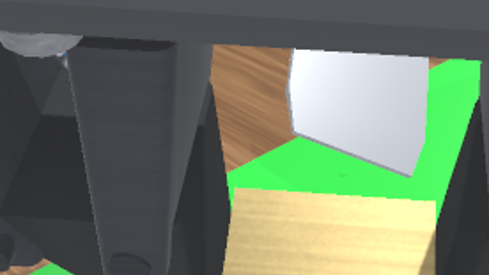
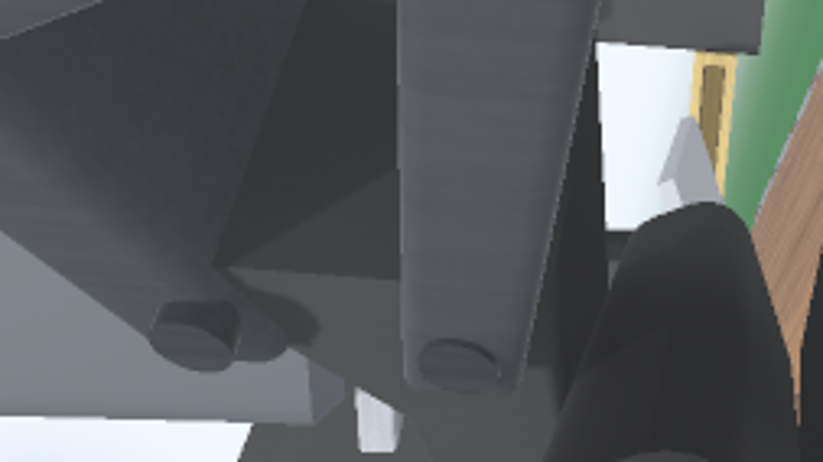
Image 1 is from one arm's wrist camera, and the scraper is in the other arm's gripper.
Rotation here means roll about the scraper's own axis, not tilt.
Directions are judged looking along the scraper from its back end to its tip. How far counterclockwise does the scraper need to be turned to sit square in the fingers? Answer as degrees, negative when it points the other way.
-23.4
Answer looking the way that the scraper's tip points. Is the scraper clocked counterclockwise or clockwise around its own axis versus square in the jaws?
counterclockwise
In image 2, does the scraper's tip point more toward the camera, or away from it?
away
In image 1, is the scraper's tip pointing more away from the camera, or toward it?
toward
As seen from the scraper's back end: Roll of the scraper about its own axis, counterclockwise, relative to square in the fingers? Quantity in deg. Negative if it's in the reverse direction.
23.4
